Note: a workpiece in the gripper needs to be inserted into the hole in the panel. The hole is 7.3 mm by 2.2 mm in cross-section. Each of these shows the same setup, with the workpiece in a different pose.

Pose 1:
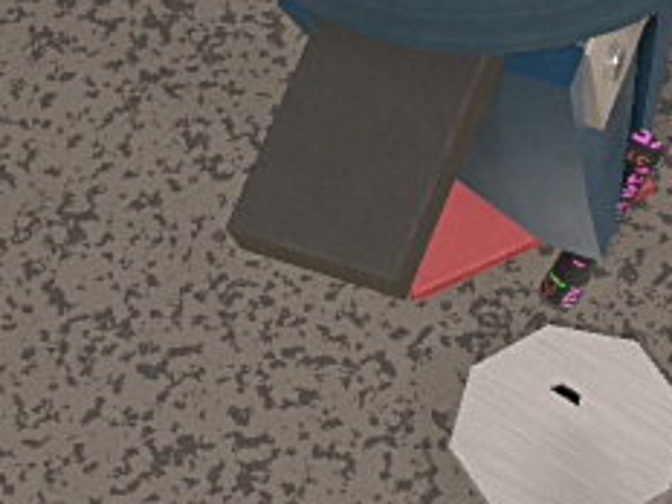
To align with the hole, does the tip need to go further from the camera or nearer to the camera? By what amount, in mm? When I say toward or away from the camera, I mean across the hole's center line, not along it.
Nearer, 3.8 mm
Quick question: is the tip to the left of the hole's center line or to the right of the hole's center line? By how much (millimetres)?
Left, 2.2 mm
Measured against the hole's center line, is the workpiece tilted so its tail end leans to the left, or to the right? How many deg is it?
Right, 14 deg
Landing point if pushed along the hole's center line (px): (556, 378)

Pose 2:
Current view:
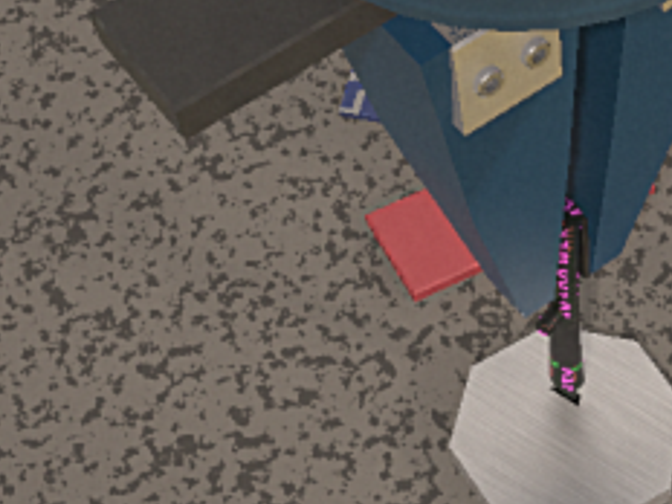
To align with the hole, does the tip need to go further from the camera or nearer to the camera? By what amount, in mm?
Further, 0.1 mm
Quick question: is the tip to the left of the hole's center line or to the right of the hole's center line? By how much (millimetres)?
0.0 mm
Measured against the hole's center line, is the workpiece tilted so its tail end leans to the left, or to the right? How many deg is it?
0 deg
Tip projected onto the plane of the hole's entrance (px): (567, 393)
